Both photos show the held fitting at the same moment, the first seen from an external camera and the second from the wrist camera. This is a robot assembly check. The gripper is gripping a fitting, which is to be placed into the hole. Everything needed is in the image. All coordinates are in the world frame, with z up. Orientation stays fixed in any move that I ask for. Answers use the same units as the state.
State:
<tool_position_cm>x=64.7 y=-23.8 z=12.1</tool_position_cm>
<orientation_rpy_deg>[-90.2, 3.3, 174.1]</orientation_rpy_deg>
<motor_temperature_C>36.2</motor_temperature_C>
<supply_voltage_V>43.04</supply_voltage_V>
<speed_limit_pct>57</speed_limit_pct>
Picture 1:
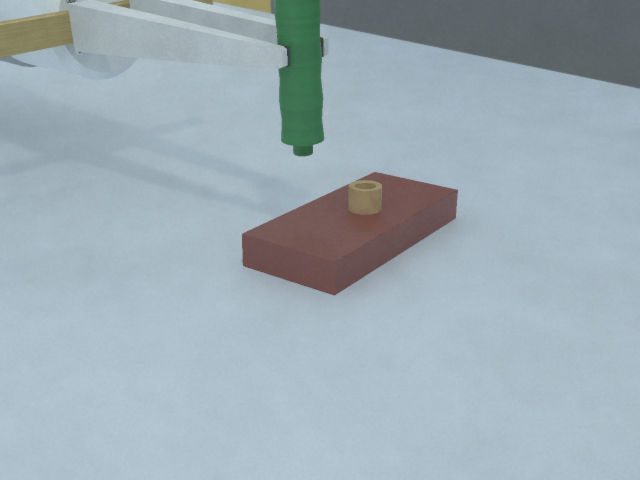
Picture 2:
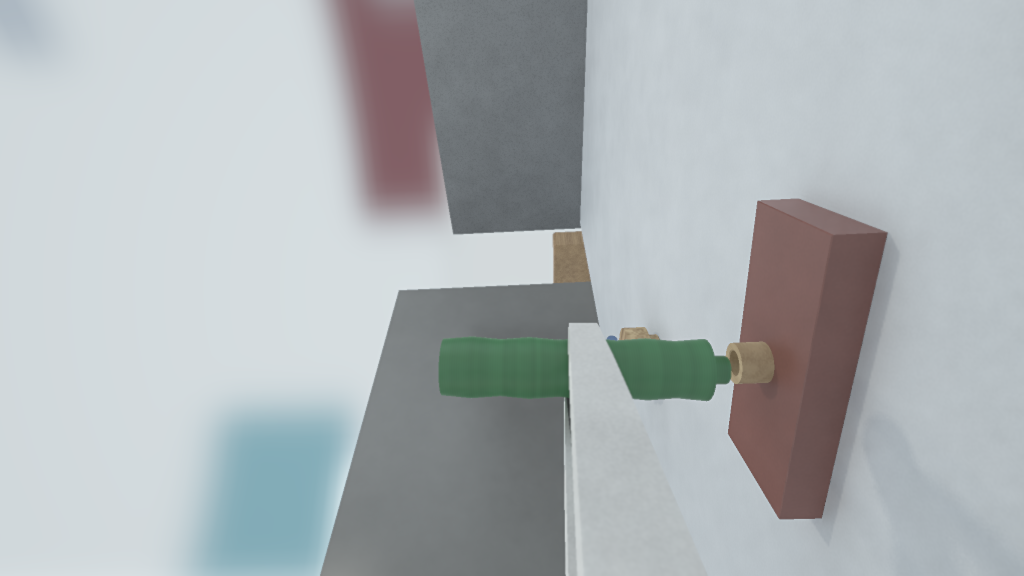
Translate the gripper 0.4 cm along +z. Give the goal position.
x=64.7 y=-23.8 z=12.5
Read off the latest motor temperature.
36.2 C
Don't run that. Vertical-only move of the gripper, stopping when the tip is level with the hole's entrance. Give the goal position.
x=64.7 y=-23.8 z=10.9
